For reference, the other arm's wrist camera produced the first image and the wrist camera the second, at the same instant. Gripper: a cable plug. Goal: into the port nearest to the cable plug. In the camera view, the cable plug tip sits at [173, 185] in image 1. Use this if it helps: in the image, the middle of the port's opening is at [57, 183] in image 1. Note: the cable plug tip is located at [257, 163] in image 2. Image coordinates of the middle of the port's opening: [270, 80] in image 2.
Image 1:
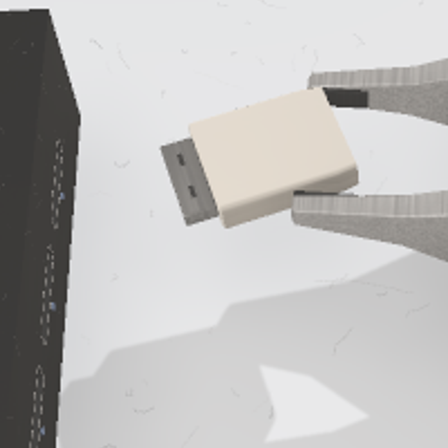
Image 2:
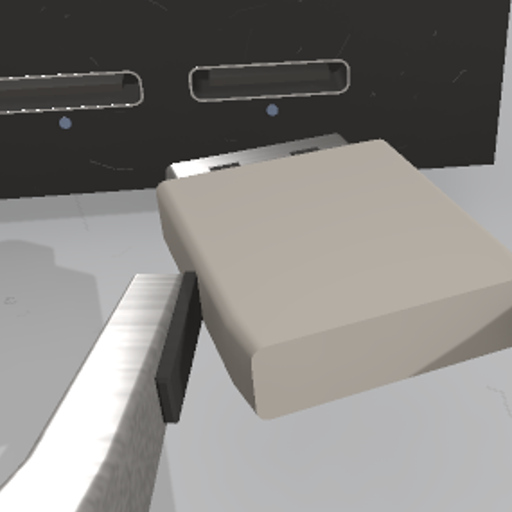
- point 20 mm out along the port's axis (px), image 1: [129, 179]
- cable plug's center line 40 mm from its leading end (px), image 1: [309, 144]
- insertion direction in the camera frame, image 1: [-1.00, 0.06, -0.03]
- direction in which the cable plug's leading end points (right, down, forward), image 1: [-0.94, 0.31, -0.14]
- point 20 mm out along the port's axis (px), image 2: [277, 128]
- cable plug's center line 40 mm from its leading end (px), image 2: [366, 301]
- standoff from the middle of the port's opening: 32.4 mm
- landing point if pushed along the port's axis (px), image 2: [249, 79]
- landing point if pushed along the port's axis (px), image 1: [55, 192]
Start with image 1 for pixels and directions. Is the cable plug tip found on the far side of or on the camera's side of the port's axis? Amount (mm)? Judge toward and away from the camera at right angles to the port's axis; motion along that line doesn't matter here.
camera's side, 2.8 mm
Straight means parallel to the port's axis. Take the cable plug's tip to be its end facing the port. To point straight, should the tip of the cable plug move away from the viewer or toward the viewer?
away
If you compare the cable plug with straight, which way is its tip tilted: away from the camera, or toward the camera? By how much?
Toward the camera, 8 degrees
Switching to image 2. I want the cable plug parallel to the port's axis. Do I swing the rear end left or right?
left
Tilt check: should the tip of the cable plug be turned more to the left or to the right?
right
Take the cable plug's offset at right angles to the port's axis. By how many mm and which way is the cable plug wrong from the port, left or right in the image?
3.7 mm left
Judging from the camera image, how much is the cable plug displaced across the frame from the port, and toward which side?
3.7 mm toward the left
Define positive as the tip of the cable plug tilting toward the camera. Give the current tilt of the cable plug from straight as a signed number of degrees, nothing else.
-2
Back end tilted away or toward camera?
toward
